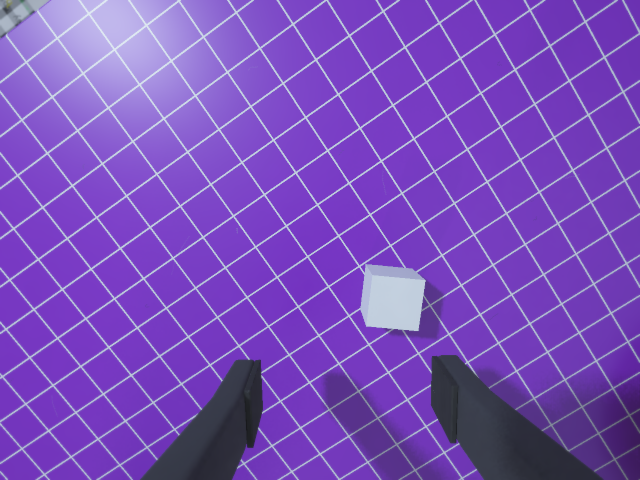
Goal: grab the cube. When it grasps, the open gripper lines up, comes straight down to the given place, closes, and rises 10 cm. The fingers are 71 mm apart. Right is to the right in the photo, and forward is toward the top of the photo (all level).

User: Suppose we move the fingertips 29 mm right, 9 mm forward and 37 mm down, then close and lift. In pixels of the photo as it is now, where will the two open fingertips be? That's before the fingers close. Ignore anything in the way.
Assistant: [329, 331] and [466, 328]

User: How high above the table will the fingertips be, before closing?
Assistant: 23 mm

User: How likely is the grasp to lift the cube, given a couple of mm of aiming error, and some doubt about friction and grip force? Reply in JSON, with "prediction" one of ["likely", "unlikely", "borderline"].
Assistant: {"prediction": "likely"}
